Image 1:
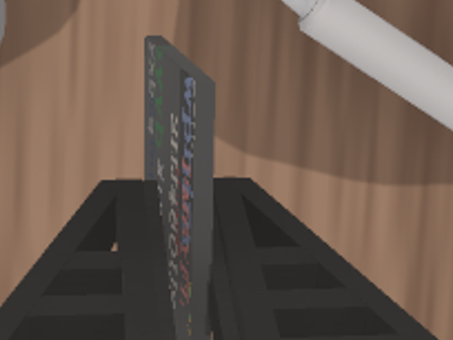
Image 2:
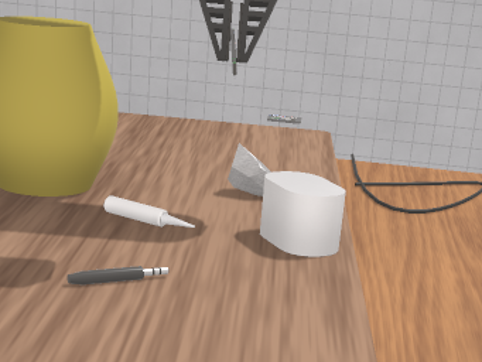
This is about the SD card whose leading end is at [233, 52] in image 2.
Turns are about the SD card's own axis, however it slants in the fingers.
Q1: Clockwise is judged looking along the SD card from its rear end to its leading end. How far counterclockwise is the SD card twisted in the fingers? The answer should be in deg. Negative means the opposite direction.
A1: -8
